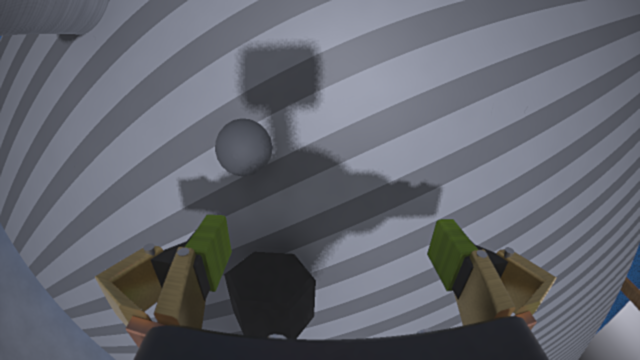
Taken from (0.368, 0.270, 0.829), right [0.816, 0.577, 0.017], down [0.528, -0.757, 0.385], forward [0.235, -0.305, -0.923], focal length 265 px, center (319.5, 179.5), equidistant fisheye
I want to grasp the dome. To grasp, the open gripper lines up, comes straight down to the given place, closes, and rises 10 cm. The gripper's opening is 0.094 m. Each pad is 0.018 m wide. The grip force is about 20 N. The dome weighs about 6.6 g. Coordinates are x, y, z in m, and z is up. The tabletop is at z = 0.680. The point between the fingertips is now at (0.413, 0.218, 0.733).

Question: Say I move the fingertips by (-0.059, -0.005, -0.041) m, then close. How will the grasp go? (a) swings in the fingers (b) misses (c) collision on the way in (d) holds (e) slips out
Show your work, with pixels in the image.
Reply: Open fingertips: (164, 149) and (321, 151)
Their height above the table: 0.012 m
Way in: clear.
The fingers overlap it by 0.005 m from their tips.
They meet a corner or a slope.
That's too steep for friction to hold.
Answer: e
